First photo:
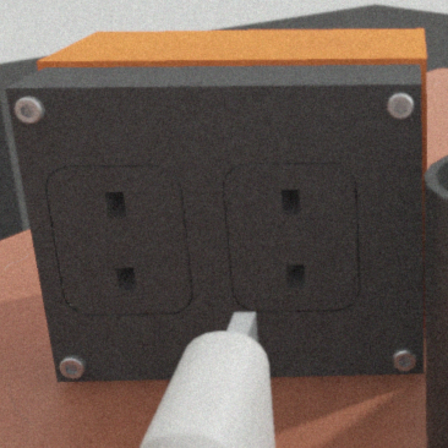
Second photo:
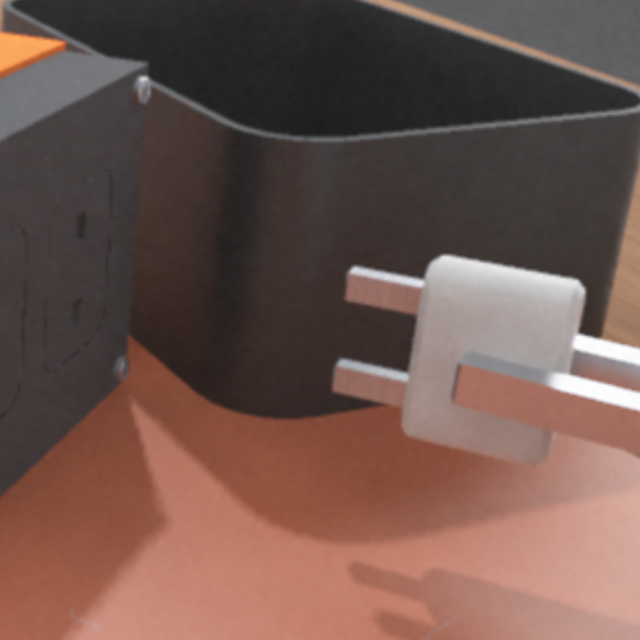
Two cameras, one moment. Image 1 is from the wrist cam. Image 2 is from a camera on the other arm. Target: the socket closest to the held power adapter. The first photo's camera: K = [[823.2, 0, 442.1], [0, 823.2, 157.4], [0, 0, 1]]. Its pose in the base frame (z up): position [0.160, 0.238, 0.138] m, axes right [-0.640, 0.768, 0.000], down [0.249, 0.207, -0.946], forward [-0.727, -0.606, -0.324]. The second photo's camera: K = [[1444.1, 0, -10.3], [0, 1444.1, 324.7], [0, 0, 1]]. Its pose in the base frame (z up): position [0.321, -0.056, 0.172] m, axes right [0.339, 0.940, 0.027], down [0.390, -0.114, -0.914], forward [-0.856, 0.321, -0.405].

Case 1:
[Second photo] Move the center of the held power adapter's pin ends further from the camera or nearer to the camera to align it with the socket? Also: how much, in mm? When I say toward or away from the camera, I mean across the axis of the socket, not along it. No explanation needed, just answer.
Nearer, 0.1 mm
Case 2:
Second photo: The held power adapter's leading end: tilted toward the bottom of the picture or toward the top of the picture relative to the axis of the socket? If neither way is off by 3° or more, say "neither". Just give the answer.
neither
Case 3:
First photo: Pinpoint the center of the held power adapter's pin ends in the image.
(250, 374)
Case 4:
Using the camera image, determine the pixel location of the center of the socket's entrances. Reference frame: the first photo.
(293, 239)
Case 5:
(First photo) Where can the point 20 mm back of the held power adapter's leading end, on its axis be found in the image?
(230, 439)
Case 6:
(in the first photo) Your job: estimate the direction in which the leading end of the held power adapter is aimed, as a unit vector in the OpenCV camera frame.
[-0.04, -0.32, 0.95]
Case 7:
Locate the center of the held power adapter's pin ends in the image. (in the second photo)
(341, 329)
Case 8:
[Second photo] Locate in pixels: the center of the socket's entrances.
(78, 271)
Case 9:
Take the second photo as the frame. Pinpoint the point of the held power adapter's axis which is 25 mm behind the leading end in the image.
(457, 354)
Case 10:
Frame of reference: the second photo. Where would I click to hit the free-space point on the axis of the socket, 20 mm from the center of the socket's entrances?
(157, 288)
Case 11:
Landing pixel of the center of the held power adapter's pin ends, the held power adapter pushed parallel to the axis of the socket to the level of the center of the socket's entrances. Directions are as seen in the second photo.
(78, 272)
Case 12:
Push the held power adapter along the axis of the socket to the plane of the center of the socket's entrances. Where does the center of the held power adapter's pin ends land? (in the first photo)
(293, 240)
